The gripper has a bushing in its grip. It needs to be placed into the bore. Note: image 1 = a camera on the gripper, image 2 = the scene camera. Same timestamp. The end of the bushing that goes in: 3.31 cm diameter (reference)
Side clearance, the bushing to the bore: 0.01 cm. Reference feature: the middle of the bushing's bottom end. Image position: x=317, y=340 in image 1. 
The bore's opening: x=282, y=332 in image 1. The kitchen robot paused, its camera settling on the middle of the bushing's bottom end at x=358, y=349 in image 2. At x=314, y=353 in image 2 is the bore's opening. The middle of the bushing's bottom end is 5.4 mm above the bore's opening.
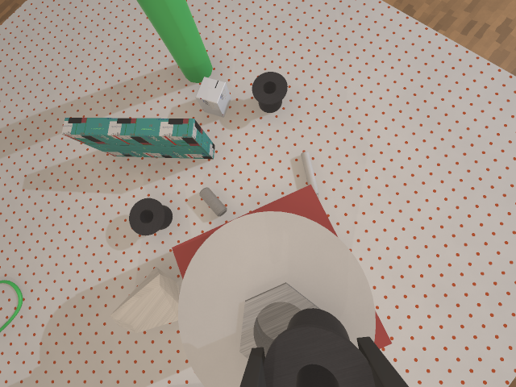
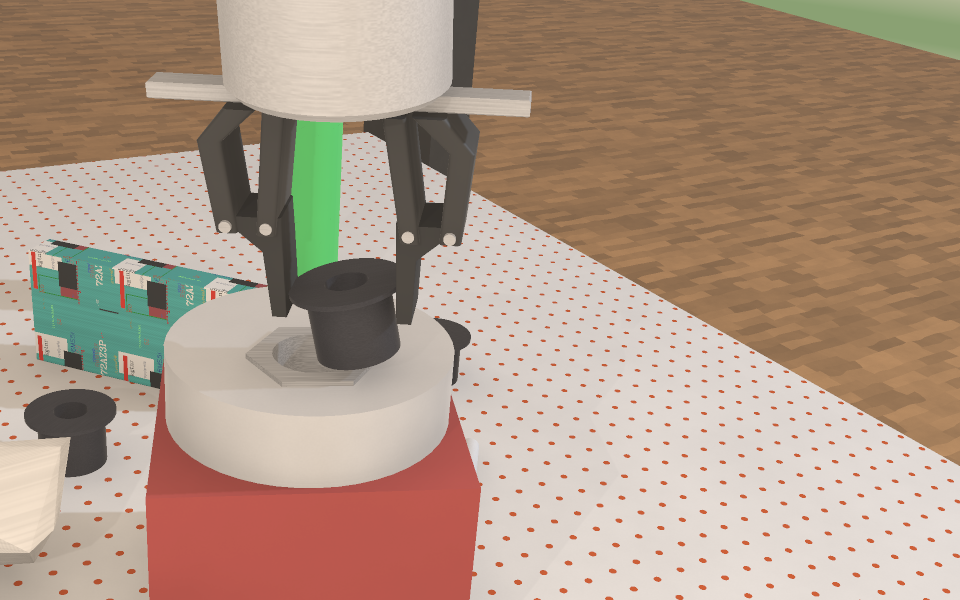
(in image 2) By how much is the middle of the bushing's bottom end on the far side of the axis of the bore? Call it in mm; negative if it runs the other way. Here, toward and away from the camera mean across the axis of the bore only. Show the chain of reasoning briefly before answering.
Image 2: leading end at x=358, y=349, bore at x=314, y=353
Image 1: leading end at x=317, y=340, bore at x=282, y=332
Let g be the gap along the axis, d the offset away from image 2's camera, and s the offset to the right in image 2
s ≈ 17.3 mm
In image 2 it looks 1.7 mm out along the axis: 0.89 g + 0.46 d - 0.01 s = 1.7
In image 1 it looks 3.6 mm out along the axis: 0.45 g - 0.86 d - 0.25 s = 3.6
Solving: g = 5.4 mm, d = -6.4 mm
Answer: -6.4

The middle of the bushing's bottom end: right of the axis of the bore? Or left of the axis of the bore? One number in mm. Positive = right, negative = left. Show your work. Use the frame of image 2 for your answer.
Leading end at x=358, y=349, bore at x=314, y=353
Gap along the axis ≈ 5.4 mm
Pushed straight in, it lands at x=358, y=361
Its miss has a component of 44.0 px right
Scale that way ≈ 2.54 px/mm
Offset = 44.0 / 2.54 = 17.3 mm
Answer: +17.3

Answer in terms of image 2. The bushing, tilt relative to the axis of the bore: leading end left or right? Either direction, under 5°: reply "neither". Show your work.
Leading end at x=358, y=349
20 mm back along its center line: x=350, y=304
If it were straight, that would be at x=361, y=303
The difference has a component of 10.6 px left
At about 2.61 px/mm, that's 10.6 / 2.61 = 4.1 mm
Its rear end leans asin(4.1 / 20) = 12° that way, so its leading end points right
Answer: Right
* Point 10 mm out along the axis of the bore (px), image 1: x=283, y=343
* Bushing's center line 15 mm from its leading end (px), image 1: x=317, y=361
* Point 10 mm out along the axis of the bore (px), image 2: x=315, y=330
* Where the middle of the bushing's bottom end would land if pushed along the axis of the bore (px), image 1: x=315, y=335
